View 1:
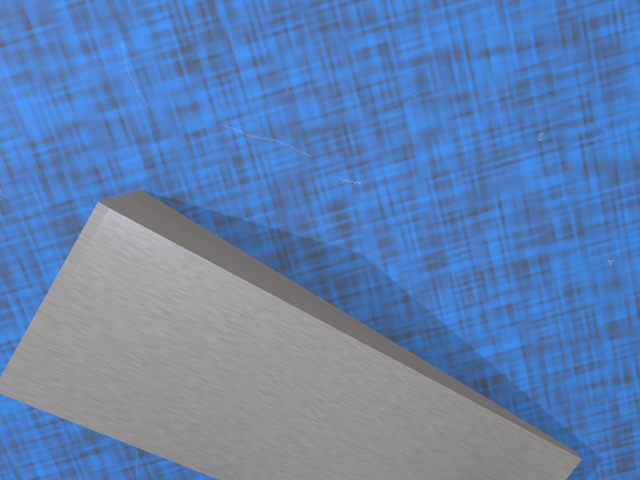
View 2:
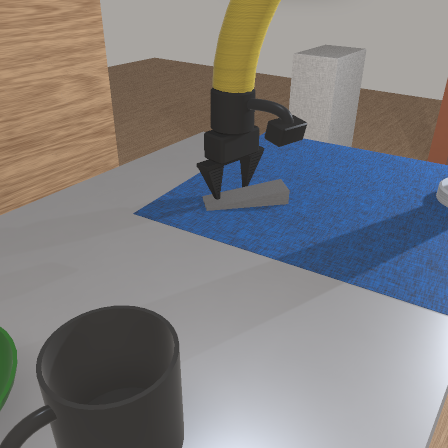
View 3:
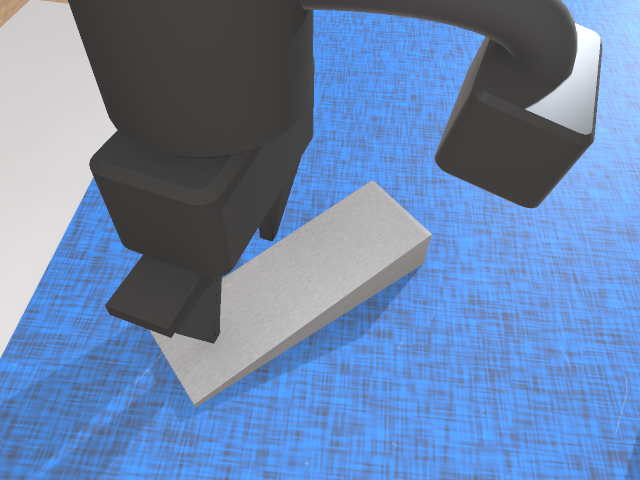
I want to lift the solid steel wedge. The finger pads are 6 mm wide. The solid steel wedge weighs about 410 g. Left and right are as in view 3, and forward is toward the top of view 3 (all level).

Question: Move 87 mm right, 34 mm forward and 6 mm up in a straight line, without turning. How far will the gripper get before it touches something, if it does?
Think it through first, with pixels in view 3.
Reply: Path of the gripper's tip: (241, 281) to (441, 215)
Height above the table: 8 mm to 13 mm
After 13 mm, a finger hits the solid steel wedge at (252, 320).
Answer: About 13 mm
